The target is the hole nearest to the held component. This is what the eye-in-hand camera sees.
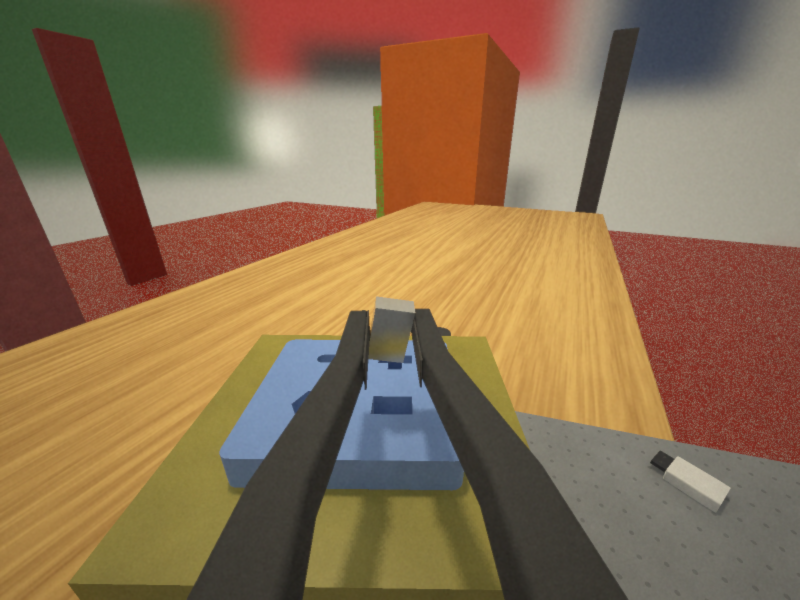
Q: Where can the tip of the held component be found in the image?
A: (384, 354)
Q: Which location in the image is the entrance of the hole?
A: (392, 405)
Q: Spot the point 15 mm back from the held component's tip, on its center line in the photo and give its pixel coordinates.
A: (391, 324)
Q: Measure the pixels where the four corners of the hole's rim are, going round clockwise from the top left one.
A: (373, 396), (412, 396), (412, 414), (370, 414)
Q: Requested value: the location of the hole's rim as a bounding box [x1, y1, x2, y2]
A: [370, 396, 412, 414]
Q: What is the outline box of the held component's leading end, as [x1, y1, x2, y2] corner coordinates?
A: [366, 346, 403, 363]
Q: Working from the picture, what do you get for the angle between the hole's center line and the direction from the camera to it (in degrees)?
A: 48
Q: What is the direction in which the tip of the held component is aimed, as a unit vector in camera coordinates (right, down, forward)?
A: [-0.19, 0.84, 0.50]
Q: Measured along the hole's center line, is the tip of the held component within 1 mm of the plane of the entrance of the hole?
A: No
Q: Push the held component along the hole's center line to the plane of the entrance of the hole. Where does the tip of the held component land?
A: (386, 405)
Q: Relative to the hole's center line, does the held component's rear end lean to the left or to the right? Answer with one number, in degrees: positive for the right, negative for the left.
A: 10
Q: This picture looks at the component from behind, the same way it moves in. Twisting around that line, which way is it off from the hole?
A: Counterclockwise.
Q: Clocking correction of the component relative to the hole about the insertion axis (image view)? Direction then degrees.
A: CW 5 deg
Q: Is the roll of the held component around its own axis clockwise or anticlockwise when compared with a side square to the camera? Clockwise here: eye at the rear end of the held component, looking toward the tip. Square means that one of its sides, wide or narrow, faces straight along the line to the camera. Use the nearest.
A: Anticlockwise
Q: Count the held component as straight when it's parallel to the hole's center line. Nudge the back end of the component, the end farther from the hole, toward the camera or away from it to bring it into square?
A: Away from it
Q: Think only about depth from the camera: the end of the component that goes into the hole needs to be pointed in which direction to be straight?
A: Toward the camera
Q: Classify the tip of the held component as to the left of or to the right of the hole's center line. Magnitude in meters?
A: 0.002 m left
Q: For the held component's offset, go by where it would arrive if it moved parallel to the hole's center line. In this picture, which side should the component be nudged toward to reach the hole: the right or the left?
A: It should be nudged toward the right.
